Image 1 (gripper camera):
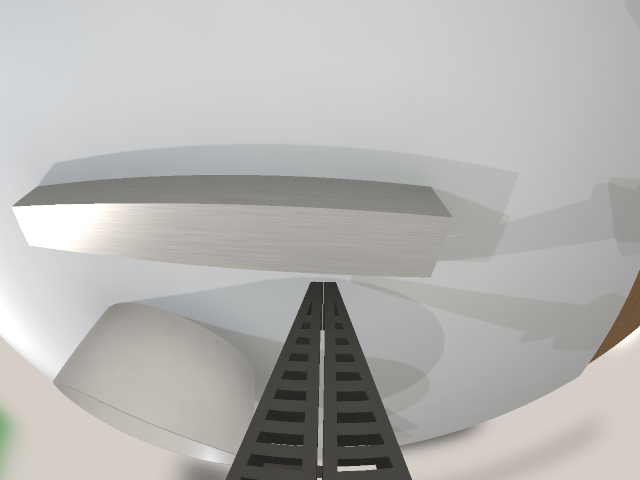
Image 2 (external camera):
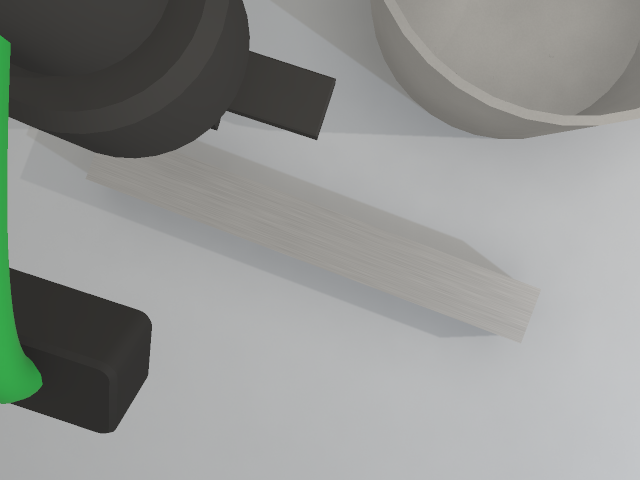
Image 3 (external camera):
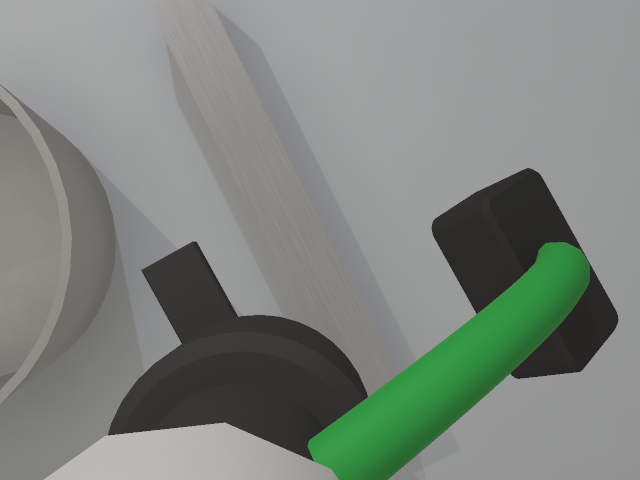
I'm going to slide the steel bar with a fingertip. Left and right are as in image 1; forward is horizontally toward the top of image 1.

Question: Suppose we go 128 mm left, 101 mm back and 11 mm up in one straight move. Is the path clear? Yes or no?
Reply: No
